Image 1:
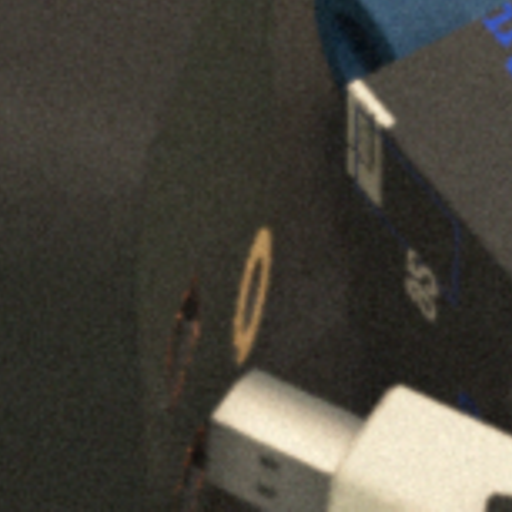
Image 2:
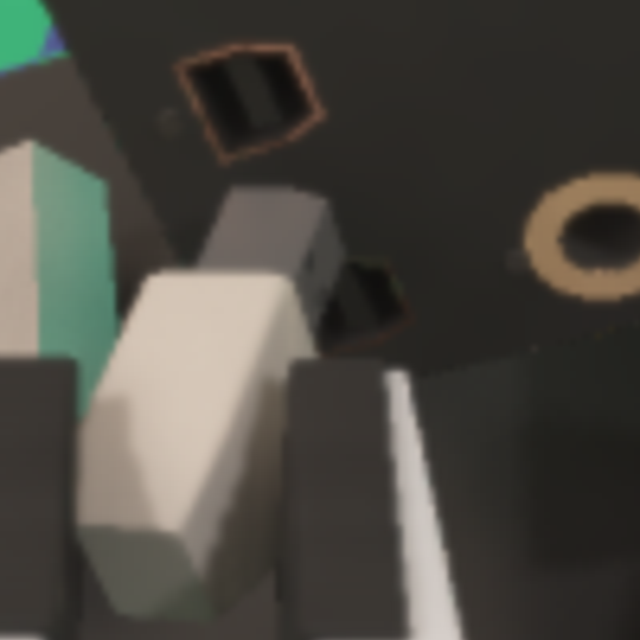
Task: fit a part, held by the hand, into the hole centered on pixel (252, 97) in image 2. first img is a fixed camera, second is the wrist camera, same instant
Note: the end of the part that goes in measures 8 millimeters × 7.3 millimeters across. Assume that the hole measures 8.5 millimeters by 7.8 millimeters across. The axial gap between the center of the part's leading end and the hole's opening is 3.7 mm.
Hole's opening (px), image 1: [183, 339]
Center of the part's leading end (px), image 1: [228, 419]
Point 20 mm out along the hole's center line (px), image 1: [423, 390]
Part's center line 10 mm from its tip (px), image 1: [335, 469]
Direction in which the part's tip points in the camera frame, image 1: [-0.87, -0.35, 0.34]
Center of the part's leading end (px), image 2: [290, 225]
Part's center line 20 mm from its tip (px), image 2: [209, 421]
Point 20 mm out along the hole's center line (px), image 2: [230, 271]
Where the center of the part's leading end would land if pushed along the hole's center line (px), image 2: [293, 195]
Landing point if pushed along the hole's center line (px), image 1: [185, 409]

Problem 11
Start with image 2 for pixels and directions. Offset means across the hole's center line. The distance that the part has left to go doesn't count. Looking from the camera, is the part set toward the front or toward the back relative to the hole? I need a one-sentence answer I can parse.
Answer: It is set toward the back.

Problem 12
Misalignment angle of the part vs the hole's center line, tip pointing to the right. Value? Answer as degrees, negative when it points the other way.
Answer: 12

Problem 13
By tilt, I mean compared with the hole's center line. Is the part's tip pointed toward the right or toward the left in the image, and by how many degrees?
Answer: Toward the right, 12°

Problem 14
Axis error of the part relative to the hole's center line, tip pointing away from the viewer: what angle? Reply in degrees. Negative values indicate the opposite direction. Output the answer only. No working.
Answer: -7

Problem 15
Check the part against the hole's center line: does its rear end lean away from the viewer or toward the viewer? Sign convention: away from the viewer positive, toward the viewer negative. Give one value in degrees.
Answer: 7

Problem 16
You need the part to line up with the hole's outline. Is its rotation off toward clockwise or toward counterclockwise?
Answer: It's off toward clockwise.

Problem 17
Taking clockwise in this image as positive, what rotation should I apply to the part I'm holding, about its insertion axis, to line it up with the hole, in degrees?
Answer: -7°

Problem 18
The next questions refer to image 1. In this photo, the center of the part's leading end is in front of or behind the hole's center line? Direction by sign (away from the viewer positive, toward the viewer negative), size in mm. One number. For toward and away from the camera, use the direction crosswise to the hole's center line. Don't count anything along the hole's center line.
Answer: 7.7

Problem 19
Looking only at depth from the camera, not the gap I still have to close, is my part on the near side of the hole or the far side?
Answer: It's on the far side.
